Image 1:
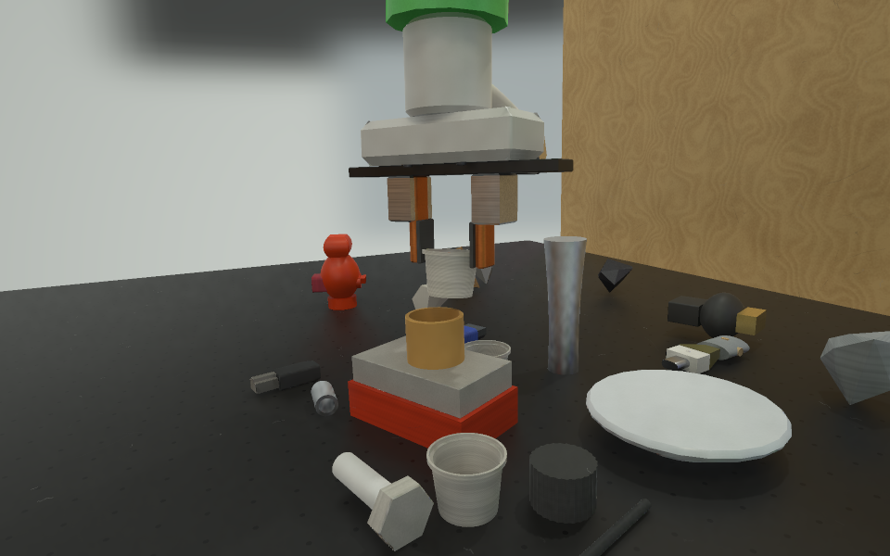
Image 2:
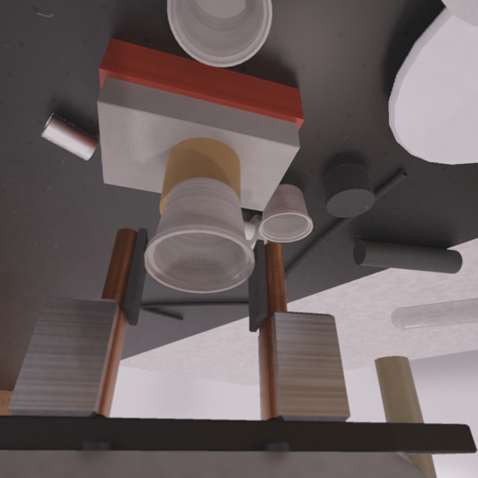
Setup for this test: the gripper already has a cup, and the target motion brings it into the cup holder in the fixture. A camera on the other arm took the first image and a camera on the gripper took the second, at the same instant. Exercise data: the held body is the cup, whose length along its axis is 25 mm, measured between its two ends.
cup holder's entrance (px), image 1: (434, 314)
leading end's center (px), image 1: (450, 295)
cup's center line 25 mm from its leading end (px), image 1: (451, 250)
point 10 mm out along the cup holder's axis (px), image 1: (433, 296)
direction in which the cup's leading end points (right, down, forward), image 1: [-0.04, 0.99, 0.11]
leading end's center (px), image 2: (203, 205)
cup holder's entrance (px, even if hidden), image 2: (200, 213)
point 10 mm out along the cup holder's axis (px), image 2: (198, 234)
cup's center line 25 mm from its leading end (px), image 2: (199, 265)
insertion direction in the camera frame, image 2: [0.00, -0.85, 0.53]
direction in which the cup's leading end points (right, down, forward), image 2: [-0.02, -0.78, 0.62]
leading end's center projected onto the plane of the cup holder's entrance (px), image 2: (205, 188)
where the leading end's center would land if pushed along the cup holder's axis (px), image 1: (450, 307)
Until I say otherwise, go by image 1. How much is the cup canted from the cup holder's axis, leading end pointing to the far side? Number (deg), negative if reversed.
-6
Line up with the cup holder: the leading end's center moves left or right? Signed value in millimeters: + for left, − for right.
9.2
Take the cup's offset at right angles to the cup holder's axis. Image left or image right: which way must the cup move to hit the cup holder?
Image left
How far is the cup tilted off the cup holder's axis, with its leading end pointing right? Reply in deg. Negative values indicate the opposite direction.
-4
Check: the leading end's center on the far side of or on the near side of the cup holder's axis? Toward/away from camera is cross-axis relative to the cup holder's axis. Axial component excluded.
far side
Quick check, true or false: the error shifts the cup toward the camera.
False
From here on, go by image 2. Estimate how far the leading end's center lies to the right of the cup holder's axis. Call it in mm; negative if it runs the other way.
1.0
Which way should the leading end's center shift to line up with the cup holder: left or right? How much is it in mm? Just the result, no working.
left, 1.0 mm
